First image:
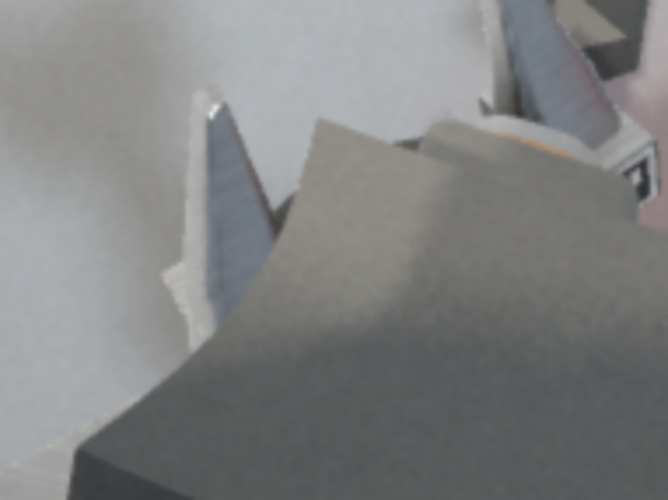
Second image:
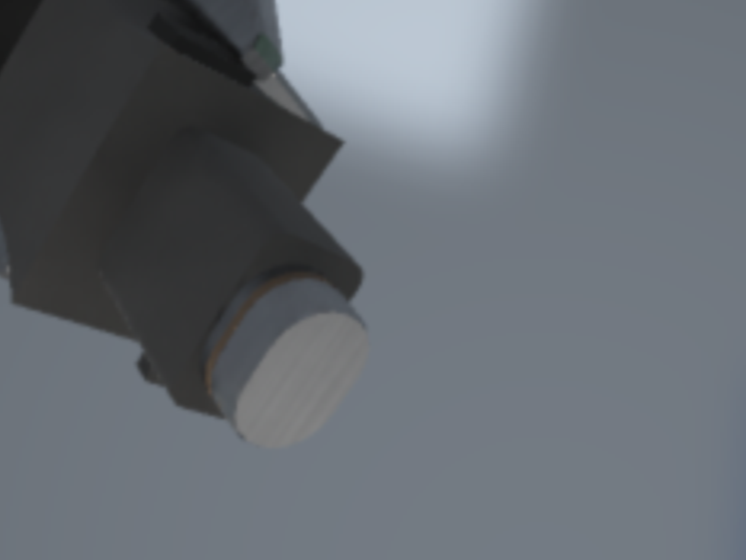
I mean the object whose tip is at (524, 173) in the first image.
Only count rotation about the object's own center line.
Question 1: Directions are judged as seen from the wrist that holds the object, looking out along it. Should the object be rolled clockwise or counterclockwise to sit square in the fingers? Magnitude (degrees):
counterclockwise, 19°

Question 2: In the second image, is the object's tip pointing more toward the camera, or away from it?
toward

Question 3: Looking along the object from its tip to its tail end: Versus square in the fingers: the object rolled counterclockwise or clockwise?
counterclockwise

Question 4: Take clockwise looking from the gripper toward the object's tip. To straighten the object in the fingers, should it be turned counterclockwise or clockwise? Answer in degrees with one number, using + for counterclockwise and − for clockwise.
+19

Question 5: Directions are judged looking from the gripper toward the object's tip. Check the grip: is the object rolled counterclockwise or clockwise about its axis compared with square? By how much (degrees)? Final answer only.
clockwise, 19°
